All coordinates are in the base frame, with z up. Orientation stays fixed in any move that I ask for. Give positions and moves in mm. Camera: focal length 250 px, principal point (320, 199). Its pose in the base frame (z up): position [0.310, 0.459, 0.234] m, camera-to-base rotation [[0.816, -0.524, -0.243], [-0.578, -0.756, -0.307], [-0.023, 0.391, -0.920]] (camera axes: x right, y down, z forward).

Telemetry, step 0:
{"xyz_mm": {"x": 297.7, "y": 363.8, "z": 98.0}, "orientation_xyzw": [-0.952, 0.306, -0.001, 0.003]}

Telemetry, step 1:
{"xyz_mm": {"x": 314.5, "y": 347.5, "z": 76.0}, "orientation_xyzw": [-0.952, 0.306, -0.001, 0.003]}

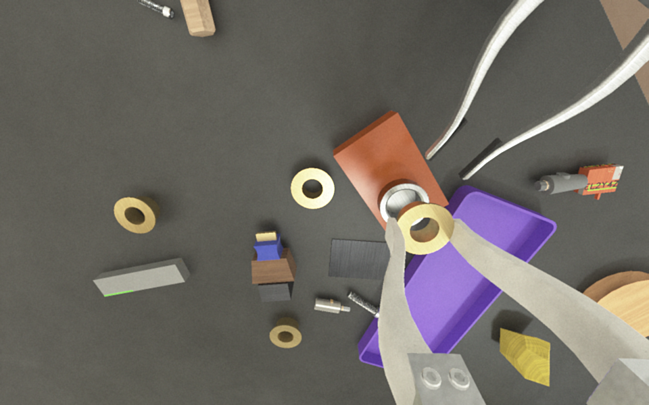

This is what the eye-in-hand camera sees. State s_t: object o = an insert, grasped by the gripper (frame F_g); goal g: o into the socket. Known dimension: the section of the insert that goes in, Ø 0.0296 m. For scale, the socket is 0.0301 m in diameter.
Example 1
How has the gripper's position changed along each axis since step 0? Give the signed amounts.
{"x": 16.8, "y": -16.3, "z": -22.0}
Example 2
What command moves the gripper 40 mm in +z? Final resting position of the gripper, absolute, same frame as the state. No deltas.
{"x": 314.5, "y": 347.5, "z": 116.0}
